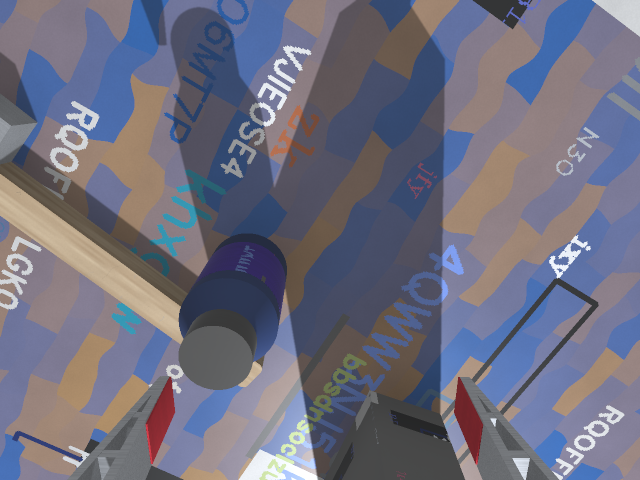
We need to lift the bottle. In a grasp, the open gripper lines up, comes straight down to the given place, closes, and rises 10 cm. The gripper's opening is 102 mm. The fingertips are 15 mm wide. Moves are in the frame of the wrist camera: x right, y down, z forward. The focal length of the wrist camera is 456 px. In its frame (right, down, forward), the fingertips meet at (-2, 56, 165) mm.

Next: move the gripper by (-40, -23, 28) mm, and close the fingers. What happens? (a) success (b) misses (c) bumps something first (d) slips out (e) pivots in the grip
a

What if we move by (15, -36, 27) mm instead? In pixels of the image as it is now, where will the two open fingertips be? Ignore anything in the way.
(228, 287) and (471, 289)

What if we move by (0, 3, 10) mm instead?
(181, 393) and (448, 394)
